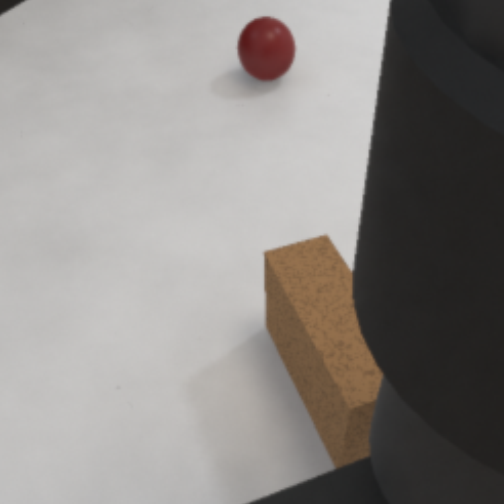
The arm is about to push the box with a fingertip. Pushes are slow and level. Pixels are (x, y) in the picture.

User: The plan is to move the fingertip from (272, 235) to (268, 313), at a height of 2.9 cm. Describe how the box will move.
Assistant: It slides, and turns counterclockwise by about 10° (seen from above).

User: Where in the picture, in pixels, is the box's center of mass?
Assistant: (332, 349)
